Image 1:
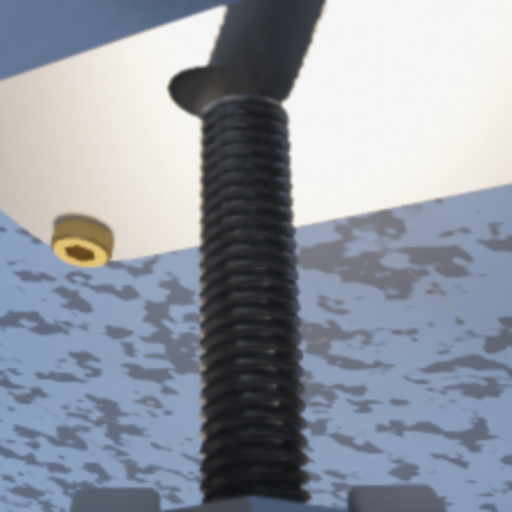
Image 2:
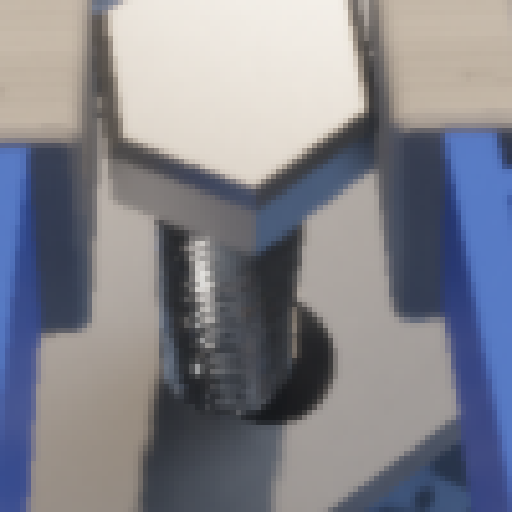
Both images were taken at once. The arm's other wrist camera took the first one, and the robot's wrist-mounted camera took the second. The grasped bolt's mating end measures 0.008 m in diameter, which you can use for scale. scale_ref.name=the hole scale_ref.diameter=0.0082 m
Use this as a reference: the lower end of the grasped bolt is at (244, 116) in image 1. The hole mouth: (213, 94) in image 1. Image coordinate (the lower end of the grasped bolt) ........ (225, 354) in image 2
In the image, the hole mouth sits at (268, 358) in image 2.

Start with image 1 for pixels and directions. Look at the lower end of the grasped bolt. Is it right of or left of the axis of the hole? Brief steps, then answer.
Tip at (244, 116), hole at (213, 94)
Gap along the axis ≈ 2.2 mm
Pushed straight in, it lands at (247, 96)
Its miss has a component of 34.4 px right
Scale that way ≈ 11.59 px/mm
Offset = 34.4 / 11.59 = 3.0 mm
So: right

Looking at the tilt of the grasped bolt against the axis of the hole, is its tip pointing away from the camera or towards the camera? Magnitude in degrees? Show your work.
If it were straight, the grasped bolt would be seen about 54° from end-on
It's seen about 58° from end-on
Its back end leans 58 - 54 = 4° away from the camera, so its tip points towards the camera
So: towards, 4°

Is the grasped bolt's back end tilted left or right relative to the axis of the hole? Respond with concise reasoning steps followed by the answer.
Tip at (244, 116)
30 mm back along its center line: (254, 478)
If it were straight, that would be at (185, 462)
The difference has a component of 71.7 px right
At about 14.37 px/mm, that's 71.7 / 14.37 = 5.0 mm
Its back end leans asin(5.0 / 30) = 10° that way, so its tip points left
So: right
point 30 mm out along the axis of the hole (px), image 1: (149, 427)
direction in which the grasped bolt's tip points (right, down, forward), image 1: [0.02, -0.82, 0.57]
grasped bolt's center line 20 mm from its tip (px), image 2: (229, 222)
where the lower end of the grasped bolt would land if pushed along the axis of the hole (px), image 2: (219, 365)

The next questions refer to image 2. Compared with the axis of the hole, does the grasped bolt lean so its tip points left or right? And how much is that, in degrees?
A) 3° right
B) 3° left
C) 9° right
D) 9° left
C

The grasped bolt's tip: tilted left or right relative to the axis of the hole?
right
